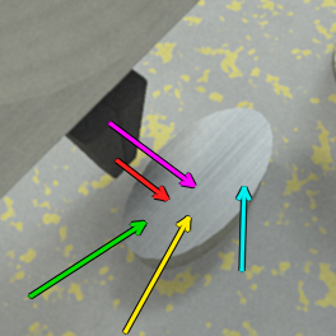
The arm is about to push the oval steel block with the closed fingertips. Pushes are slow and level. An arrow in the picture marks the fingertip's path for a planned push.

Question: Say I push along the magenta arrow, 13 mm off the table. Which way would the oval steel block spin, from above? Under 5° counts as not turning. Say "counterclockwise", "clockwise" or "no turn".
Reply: no turn
